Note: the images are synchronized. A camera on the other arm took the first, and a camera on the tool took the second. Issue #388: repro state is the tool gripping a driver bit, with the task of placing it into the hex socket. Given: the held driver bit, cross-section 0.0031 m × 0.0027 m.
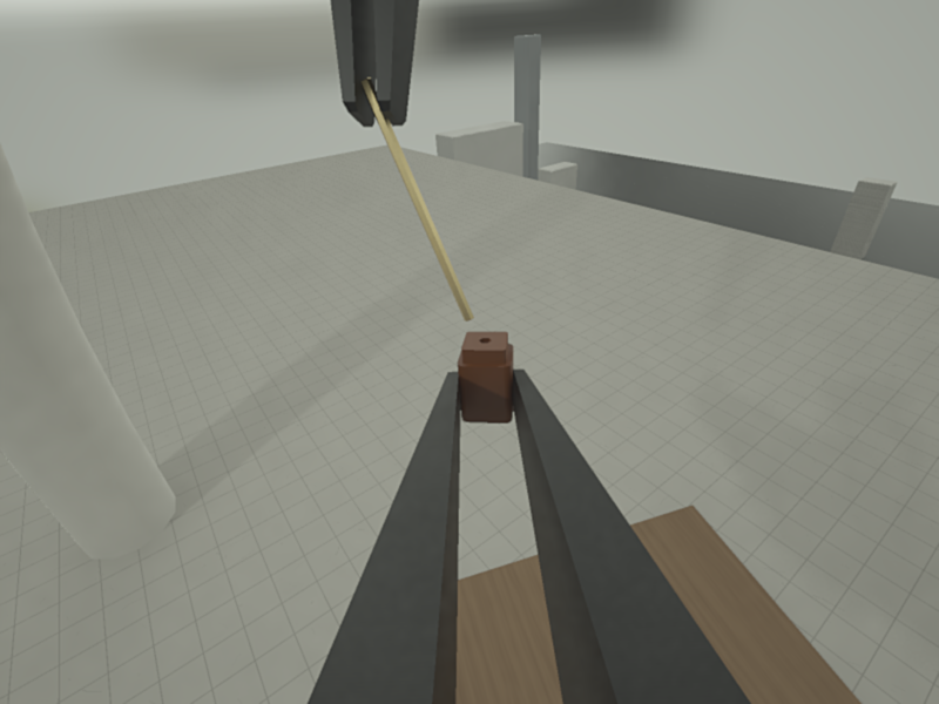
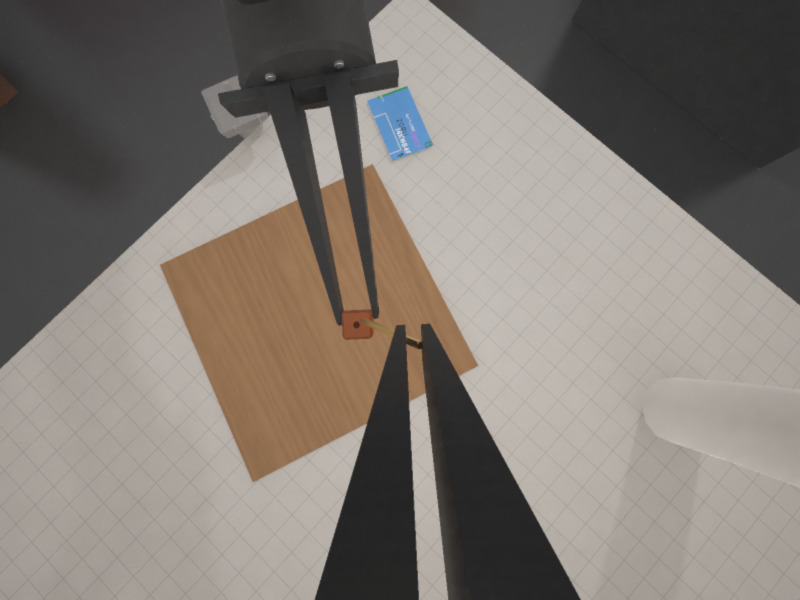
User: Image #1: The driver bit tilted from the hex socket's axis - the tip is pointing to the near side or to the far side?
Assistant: near side

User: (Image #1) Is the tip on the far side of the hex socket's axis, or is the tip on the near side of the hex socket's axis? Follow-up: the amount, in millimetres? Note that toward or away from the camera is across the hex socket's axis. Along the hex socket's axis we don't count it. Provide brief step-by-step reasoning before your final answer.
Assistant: Tip at (469,319), hex socket at (485,340)
Gap along the axis ≈ 7.9 mm
Pushed straight in, it lands at (471,343)
Its miss has a component of 2.5 px to the near side
Scale that way ≈ 1.47 px/mm
Offset = 2.5 / 1.47 = 1.7 mm
Final answer: 1.7 mm to the near side

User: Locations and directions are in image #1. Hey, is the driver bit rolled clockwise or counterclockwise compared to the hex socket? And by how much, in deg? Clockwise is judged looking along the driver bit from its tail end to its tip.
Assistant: Unclear from this view: probably between 26° clockwise and 14° counterclockwise. A closer look or another angle would help.

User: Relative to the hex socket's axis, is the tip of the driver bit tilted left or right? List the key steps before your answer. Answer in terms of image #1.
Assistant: Tip at (469,319)
50 mm back along its center line: (395,148)
If it were straight, that would be at (457,130)
The difference has a component of 66.4 px left
At about 3.95 px/mm, that's 66.4 / 3.95 = 16.8 mm
Its tail end leans asin(16.8 / 50) = 20° that way, so its tip points right
Final answer: right

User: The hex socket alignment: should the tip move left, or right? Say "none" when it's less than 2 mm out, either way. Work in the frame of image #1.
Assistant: right

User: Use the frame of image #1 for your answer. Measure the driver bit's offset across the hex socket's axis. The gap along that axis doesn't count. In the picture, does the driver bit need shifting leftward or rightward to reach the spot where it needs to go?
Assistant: It needs shifting rightward.
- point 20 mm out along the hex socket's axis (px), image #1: (482,276)
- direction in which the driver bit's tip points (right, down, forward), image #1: [0.39, 0.88, 0.27]
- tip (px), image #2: (363,320)
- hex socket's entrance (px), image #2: (356,324)
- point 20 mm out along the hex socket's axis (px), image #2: (352,326)
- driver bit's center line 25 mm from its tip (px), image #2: (379,327)
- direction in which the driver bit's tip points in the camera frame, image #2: [-0.38, -0.08, 0.92]
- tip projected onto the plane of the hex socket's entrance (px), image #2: (364,320)

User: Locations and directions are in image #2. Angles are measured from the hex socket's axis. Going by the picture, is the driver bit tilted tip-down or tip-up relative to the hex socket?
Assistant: tip-up

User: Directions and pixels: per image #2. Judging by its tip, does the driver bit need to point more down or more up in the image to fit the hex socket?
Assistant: down
